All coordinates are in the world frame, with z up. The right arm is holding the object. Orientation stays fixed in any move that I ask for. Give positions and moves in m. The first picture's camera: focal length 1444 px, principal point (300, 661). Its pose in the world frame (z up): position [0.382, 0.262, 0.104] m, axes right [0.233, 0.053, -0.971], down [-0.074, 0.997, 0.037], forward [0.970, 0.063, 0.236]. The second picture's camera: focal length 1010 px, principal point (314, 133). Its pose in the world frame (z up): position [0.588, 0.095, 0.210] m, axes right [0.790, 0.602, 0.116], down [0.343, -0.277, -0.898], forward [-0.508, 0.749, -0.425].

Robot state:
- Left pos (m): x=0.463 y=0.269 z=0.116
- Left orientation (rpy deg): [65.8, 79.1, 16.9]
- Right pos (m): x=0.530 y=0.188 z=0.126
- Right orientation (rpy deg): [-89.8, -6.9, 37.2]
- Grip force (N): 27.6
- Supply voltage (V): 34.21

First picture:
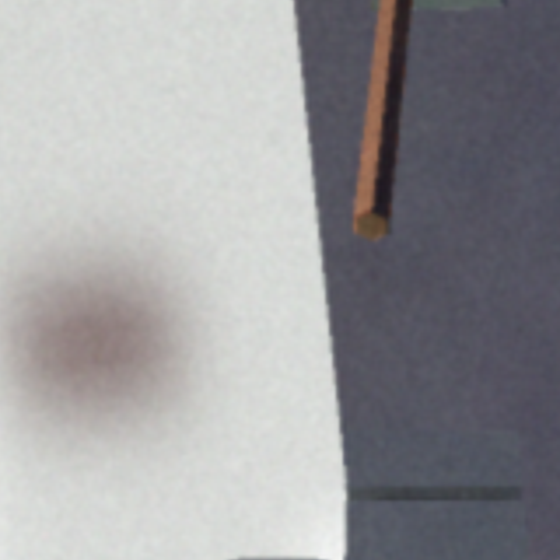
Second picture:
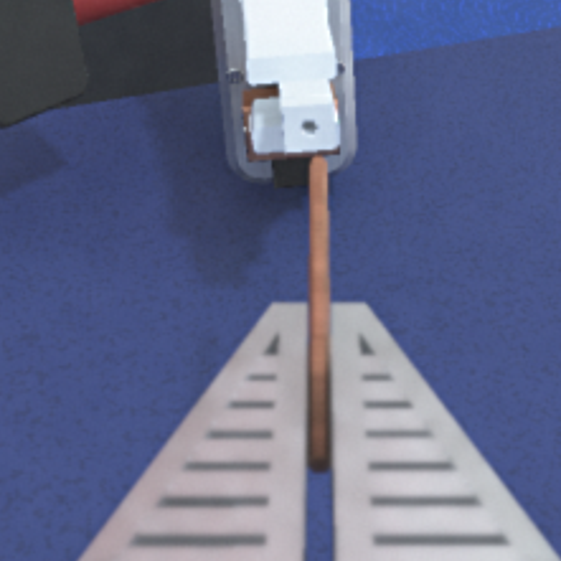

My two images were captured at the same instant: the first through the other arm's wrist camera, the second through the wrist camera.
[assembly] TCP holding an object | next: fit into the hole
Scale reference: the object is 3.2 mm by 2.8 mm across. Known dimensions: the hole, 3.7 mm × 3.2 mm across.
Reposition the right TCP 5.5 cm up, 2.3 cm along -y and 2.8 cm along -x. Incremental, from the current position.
x=-0.028 y=-0.023 z=0.055
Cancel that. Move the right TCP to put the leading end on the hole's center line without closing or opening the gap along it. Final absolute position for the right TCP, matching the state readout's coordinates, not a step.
x=0.531 y=0.188 z=0.122
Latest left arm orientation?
[65.8, 79.1, 16.9]
